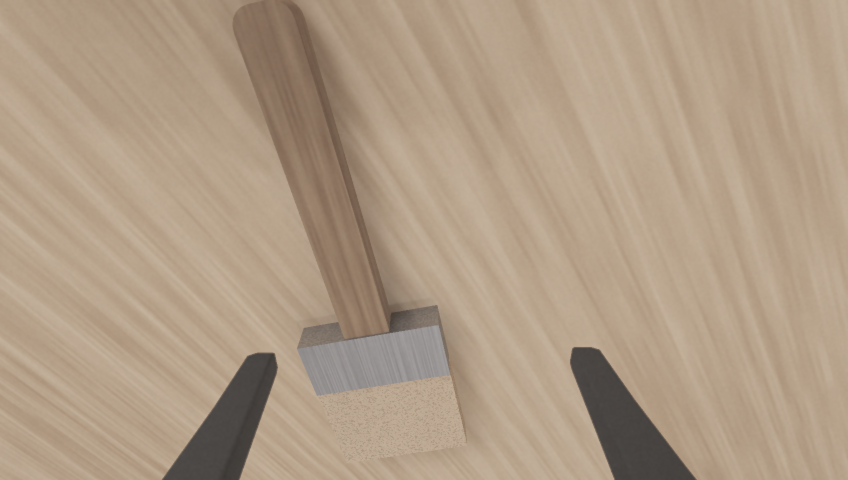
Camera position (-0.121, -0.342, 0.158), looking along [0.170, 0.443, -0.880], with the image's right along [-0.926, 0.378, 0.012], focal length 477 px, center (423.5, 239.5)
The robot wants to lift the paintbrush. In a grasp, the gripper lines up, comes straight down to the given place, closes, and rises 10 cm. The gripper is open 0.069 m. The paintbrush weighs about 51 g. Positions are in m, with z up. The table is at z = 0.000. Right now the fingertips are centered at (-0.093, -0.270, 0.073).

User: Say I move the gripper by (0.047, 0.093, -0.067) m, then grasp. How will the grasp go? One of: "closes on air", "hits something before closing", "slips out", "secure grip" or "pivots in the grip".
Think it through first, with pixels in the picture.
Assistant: Open fingertips: (328, 431) and (478, 429)
Their height above the table: 0.006 m
Way in: clear.
The fingers overlap it by 0.006 m from their tips.
Width at the pads: 0.057 m
Once gripped, the pads press on it about 10° from head-on.
Weight: about 51 g
Center of mass: (368, 326), 0.062 m horizontally from the middle of where it's gripped
The pads can hold that.
Answer: secure grip

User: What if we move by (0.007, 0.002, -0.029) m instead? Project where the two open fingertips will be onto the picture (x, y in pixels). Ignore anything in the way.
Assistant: (285, 302) and (521, 298)

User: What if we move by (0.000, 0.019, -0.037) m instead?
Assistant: (337, 322) and (552, 318)

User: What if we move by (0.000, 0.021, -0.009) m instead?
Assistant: (325, 392) and (580, 387)

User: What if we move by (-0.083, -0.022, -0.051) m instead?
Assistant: (544, 90) and (791, 86)
